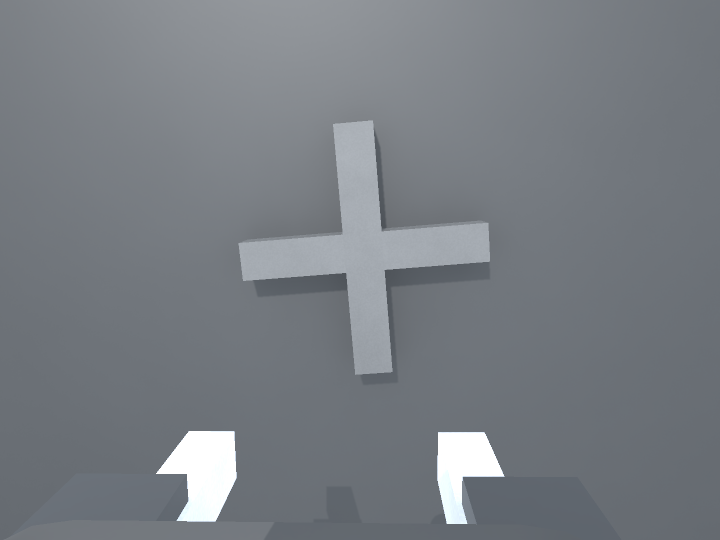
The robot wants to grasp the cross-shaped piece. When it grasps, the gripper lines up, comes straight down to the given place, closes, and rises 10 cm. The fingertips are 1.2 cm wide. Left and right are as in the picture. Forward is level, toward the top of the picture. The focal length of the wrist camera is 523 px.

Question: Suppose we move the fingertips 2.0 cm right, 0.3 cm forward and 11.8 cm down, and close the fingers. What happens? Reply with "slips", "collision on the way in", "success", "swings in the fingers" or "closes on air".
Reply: success
